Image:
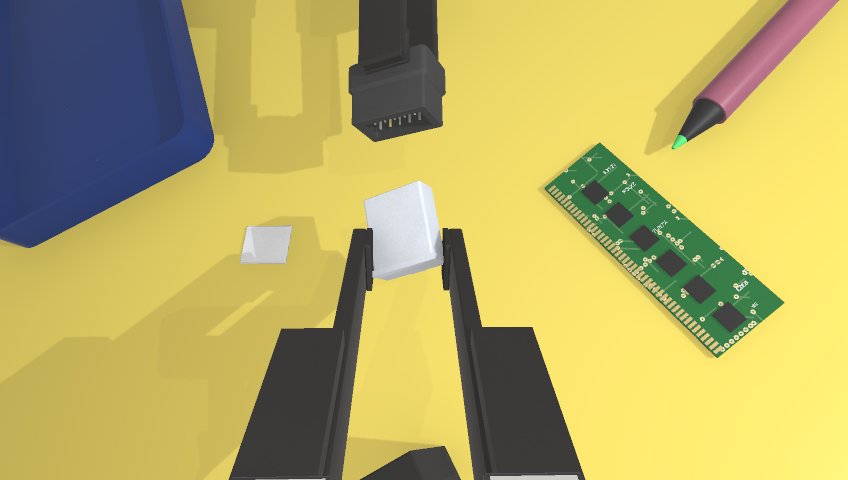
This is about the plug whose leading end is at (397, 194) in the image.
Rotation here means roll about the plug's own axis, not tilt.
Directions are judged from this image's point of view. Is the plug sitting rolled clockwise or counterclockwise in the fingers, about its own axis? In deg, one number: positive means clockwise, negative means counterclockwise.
-28
